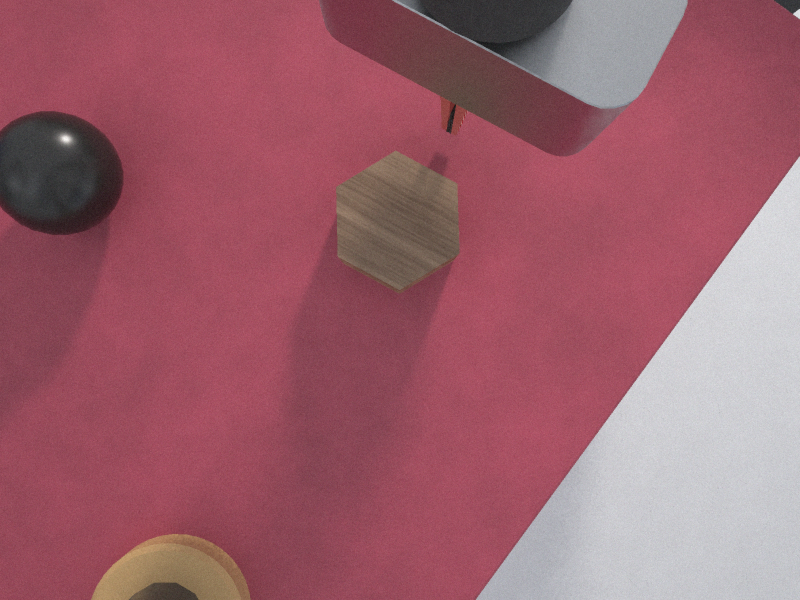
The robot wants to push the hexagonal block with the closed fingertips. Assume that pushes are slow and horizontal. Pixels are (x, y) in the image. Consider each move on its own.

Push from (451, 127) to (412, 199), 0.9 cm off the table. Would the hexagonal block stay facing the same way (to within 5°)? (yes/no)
yes

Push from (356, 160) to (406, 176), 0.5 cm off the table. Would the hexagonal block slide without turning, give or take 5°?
No

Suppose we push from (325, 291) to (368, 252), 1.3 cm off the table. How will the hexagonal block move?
It slides along with almost no turn.

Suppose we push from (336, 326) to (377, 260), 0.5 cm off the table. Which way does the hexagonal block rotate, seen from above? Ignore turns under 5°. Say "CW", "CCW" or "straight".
straight

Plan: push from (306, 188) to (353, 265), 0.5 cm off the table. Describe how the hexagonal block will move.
It slides, and turns counterclockwise by about 20° (seen from above).

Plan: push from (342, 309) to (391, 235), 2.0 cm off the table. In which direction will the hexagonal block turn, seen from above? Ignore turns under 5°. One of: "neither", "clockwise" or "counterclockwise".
neither

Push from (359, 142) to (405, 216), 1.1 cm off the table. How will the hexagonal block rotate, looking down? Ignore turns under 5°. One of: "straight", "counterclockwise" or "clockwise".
clockwise

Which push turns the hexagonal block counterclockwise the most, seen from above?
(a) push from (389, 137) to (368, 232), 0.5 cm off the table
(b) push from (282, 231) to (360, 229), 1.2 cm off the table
(a)

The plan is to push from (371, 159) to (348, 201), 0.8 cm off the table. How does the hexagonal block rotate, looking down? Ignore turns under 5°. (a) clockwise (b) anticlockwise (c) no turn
b

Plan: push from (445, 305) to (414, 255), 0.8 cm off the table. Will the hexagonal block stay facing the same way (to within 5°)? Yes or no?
Yes
